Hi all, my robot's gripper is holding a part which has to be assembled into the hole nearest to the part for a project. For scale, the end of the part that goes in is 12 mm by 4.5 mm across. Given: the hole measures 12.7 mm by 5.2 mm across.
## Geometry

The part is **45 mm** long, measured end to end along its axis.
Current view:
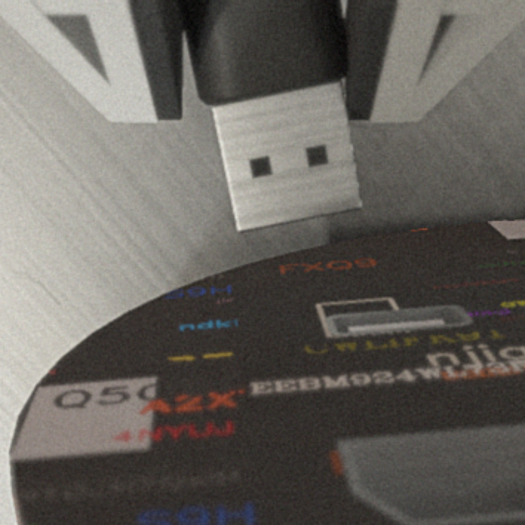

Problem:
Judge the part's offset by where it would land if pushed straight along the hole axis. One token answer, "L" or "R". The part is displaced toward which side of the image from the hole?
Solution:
L
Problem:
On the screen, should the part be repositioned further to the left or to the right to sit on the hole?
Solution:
It should be repositioned further to the right.
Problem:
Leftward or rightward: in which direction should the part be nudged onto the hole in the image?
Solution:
Rightward
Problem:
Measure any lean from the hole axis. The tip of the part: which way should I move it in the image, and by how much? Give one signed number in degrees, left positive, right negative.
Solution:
7.0°
